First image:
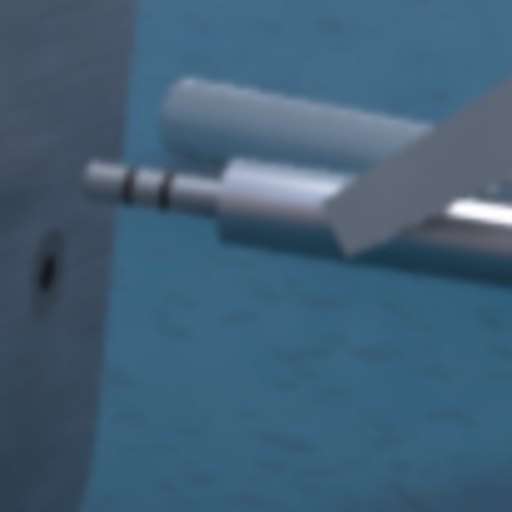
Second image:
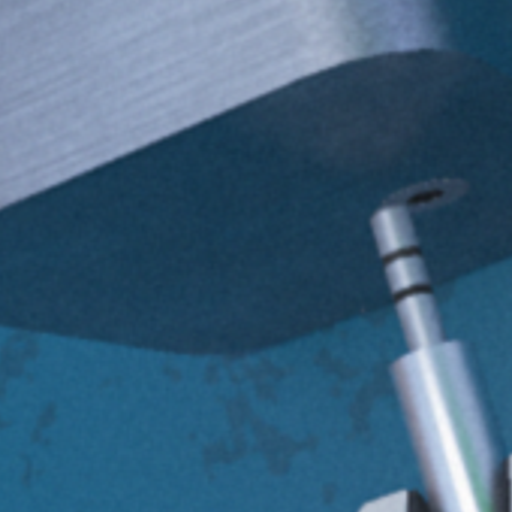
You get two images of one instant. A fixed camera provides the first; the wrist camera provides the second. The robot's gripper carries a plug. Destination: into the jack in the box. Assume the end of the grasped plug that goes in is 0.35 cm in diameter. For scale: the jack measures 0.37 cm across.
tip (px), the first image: (85, 179)
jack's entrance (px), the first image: (47, 273)
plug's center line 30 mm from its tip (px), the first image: (399, 228)
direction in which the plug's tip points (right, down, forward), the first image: [-0.93, -0.17, 0.32]
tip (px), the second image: (387, 210)
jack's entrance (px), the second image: (425, 196)
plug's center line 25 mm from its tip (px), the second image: (467, 476)
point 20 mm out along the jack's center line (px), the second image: (480, 398)
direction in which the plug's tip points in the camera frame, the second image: [-0.30, -0.93, 0.23]
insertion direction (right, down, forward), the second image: [-0.27, -0.94, 0.22]
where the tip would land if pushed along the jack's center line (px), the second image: (379, 179)
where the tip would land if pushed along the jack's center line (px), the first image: (55, 175)
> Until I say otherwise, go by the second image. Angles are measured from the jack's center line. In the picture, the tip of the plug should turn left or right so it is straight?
right
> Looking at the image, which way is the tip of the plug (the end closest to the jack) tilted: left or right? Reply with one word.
left
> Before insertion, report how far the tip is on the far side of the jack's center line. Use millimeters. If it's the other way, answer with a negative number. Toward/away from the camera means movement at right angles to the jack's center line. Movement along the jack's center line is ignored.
-8.7
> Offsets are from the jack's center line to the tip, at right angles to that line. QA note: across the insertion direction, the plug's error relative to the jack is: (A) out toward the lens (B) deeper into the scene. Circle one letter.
A
